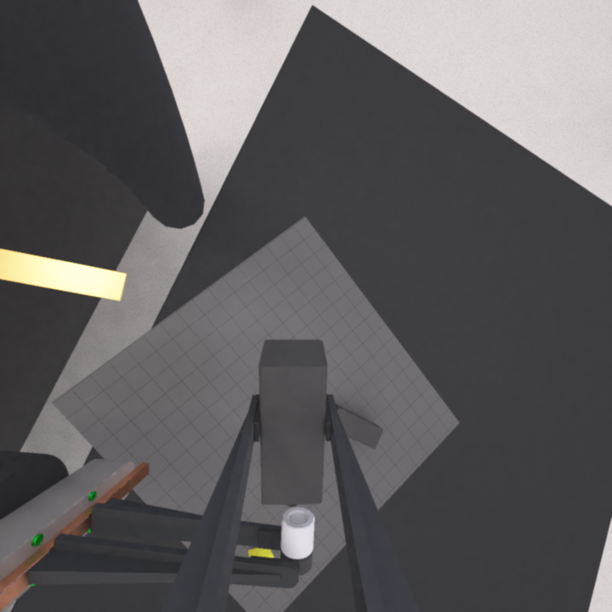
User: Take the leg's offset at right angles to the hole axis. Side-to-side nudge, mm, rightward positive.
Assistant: 3.5 mm

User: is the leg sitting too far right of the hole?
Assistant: no

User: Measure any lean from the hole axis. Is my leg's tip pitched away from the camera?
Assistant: Yes.

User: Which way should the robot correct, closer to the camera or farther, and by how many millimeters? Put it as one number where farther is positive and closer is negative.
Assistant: -2.0 mm
